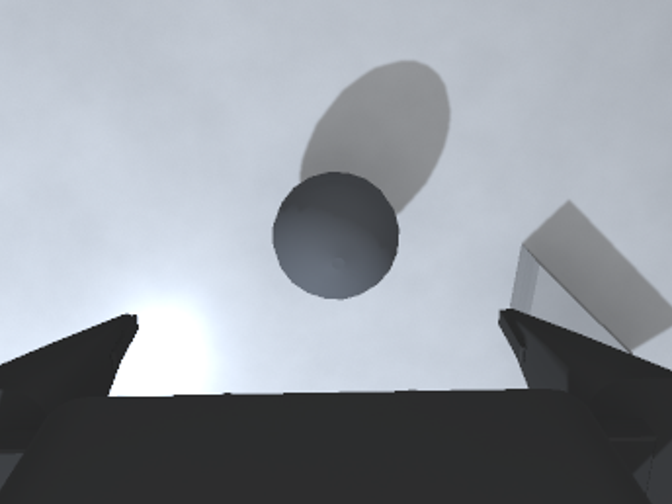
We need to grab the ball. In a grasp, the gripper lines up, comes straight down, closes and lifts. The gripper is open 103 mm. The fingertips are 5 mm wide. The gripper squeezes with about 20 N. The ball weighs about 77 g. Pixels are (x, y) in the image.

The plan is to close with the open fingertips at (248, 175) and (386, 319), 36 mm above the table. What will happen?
It's held firmly, and lifts cleanly.
